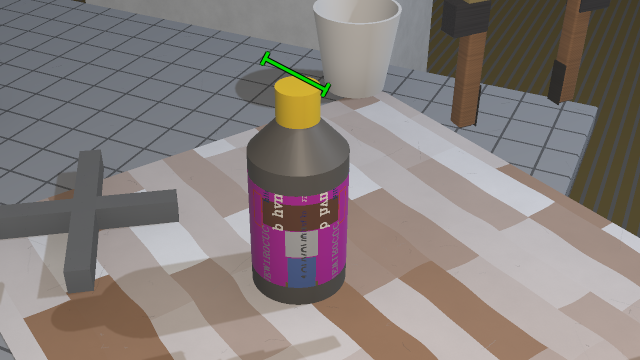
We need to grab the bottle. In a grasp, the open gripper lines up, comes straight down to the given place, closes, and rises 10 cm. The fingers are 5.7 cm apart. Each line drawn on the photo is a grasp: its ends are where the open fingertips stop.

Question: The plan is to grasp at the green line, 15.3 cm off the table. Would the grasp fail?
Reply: Yes
